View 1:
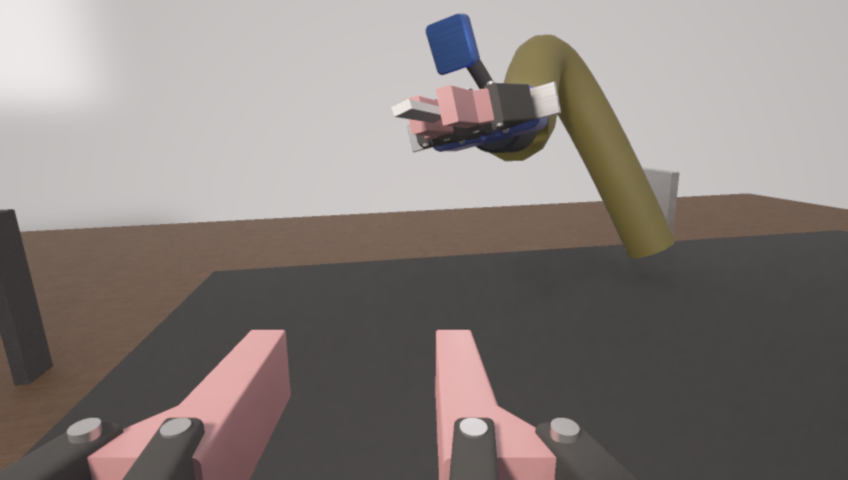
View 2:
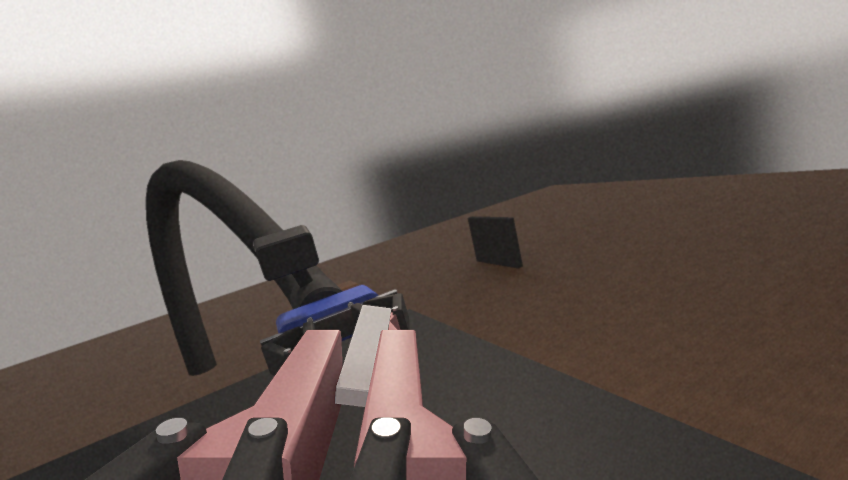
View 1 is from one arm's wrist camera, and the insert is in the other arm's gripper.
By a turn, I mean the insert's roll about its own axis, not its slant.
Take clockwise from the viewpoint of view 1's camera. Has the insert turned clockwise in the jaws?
no
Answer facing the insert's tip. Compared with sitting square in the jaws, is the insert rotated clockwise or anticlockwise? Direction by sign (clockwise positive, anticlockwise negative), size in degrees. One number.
-8
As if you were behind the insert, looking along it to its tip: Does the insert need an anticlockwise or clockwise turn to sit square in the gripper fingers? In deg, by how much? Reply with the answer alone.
anticlockwise, 8°
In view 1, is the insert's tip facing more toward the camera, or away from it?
toward
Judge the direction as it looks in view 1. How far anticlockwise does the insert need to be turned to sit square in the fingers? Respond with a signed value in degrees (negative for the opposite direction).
-8
